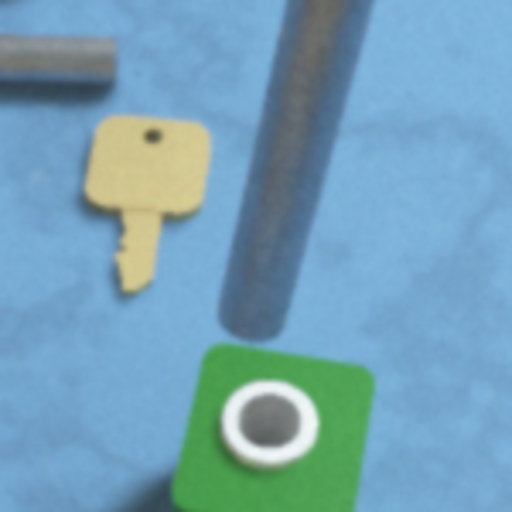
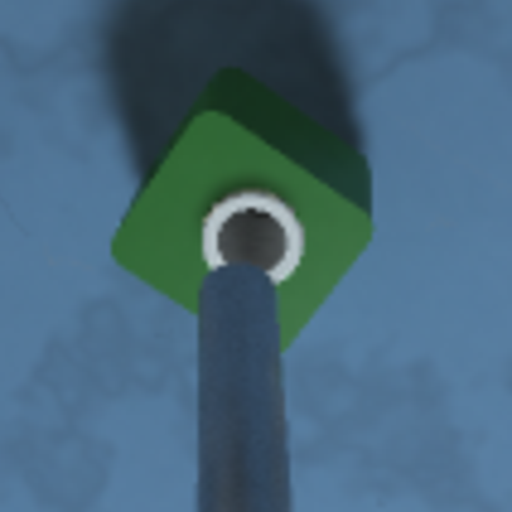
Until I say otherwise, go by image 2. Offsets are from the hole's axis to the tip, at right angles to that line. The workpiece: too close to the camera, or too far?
Too close
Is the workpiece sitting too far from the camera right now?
No
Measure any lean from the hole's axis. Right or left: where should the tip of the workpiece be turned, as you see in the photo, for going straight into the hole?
right
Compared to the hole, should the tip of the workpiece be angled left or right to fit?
Right.
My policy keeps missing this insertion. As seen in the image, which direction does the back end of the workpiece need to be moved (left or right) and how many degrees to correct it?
Left, 7.9 degrees
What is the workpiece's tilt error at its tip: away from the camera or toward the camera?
The tip is off by 11.1° toward the camera.
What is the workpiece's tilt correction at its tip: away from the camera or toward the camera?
The tip needs 11.1° away from the camera.
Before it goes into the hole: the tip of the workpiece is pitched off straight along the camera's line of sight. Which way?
Toward the lens
